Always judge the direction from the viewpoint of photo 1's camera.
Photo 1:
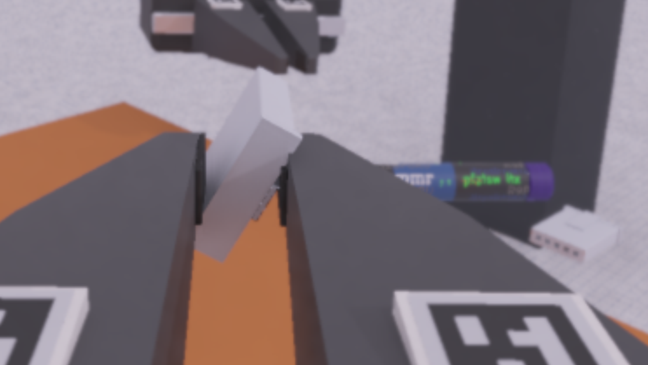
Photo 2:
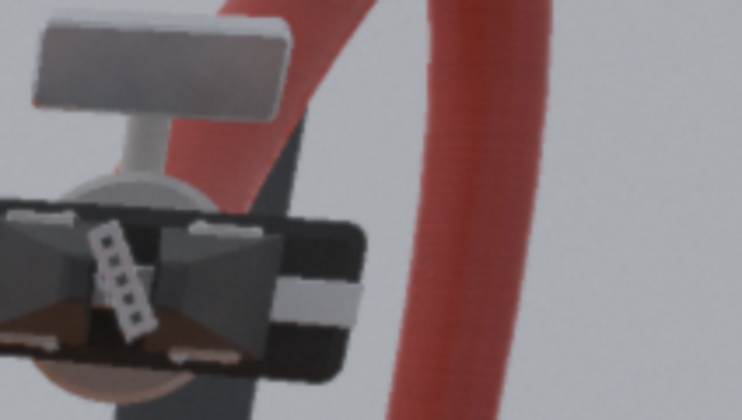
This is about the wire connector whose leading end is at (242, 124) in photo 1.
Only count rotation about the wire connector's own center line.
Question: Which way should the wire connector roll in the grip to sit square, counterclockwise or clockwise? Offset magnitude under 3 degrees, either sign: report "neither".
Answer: counterclockwise
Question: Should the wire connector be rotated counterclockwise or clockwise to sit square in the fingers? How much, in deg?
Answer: 29.3 degrees counterclockwise
